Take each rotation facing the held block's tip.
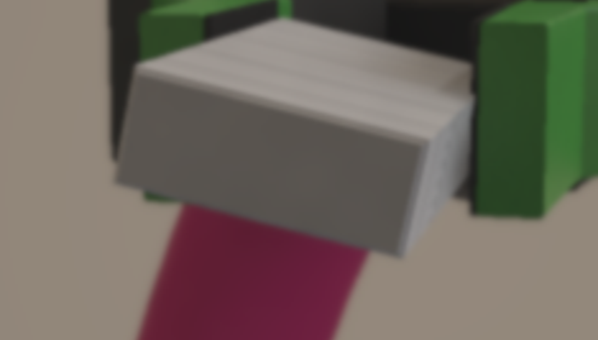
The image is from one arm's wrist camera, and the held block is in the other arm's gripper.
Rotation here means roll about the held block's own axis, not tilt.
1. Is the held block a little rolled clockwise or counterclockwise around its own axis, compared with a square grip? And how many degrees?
12 degrees clockwise
